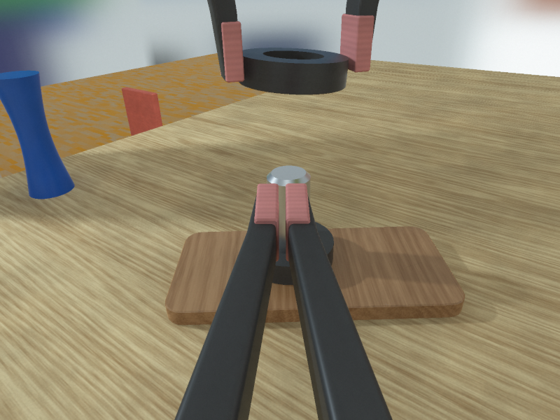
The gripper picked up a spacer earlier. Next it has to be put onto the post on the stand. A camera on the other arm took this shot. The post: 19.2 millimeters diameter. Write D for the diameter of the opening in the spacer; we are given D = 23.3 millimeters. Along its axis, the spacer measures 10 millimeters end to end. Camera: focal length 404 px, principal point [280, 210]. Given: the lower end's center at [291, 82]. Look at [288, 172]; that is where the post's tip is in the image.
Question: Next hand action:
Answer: Swing the spacer's tail end 4° left, pivoting on its lower end. Move the spacer 1.8 mm left and 2.1 mm toward the camera. Then slide it straight on.

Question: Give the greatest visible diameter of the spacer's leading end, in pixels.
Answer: 107 px

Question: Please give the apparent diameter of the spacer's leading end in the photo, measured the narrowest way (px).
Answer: 21 px

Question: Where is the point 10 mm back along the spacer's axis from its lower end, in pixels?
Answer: [293, 55]

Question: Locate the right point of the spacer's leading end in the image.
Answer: [345, 85]

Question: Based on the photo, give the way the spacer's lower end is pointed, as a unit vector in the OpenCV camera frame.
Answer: [-0.04, 0.88, 0.47]

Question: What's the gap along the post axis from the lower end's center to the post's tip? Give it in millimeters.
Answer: 37.3 mm

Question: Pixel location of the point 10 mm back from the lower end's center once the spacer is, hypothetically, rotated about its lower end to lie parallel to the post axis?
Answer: [291, 55]

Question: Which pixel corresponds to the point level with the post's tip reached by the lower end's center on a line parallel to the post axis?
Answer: [292, 170]
